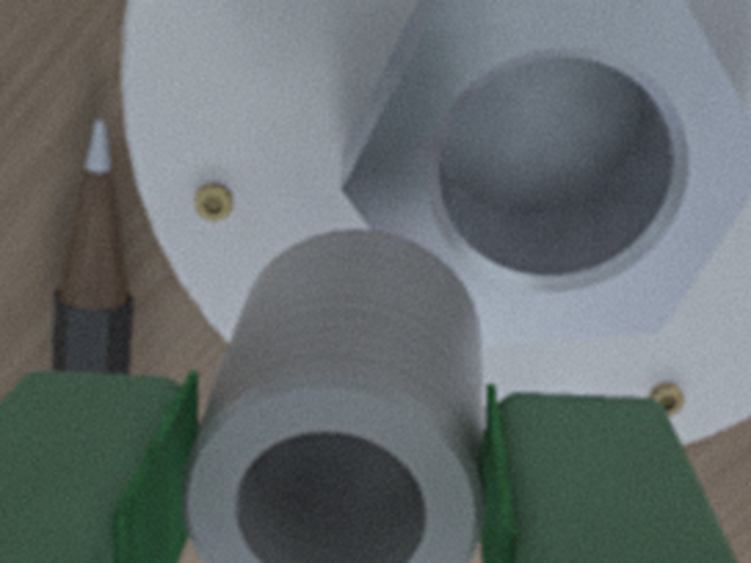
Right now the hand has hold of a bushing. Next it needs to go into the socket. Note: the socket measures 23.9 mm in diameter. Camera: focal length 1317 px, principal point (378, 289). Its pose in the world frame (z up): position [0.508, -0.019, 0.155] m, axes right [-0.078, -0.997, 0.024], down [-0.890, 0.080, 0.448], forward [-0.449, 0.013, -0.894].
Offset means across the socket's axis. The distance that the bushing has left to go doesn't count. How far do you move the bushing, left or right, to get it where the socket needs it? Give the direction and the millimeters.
22 mm right
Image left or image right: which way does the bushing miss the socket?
Image left
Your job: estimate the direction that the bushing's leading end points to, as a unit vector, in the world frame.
[-0.03, -0.09, -1.00]
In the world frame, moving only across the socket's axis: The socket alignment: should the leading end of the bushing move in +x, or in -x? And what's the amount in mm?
+x, 10 mm
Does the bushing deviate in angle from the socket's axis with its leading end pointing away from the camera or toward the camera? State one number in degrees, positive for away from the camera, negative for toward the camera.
3
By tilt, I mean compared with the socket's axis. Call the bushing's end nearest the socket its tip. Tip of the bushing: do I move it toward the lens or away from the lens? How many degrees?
Toward the lens, 3°
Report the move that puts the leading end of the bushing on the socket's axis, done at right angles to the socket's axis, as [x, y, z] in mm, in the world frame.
[10.4, -21.0, 0.0]
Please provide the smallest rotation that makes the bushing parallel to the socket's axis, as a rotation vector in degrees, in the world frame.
[5, -2, 0]
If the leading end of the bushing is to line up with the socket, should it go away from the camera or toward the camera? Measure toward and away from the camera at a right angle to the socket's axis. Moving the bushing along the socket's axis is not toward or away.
Toward
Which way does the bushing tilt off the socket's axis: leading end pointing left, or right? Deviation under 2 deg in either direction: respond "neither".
Right
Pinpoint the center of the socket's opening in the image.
(557, 175)
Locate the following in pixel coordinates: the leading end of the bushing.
(359, 341)
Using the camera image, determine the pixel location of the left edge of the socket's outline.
(441, 198)
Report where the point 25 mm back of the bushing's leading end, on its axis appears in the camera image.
(335, 487)
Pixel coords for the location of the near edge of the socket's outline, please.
(541, 63)
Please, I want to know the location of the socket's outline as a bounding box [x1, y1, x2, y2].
[440, 61, 675, 281]
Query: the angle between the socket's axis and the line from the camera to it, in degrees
23 deg
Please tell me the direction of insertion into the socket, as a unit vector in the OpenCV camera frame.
[-0.02, -0.45, 0.89]
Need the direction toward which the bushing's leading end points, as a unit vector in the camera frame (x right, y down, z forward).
[0.07, -0.42, 0.90]
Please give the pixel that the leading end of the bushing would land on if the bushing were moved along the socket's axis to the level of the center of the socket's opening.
(358, 284)
